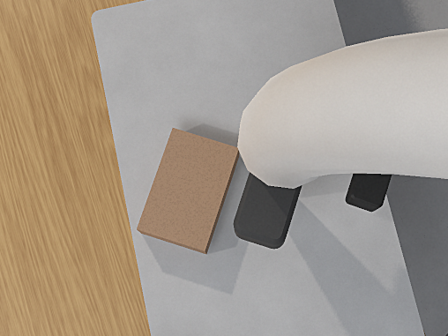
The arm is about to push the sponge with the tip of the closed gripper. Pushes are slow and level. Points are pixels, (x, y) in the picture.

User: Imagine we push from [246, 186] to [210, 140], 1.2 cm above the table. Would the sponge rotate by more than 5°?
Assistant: Yes
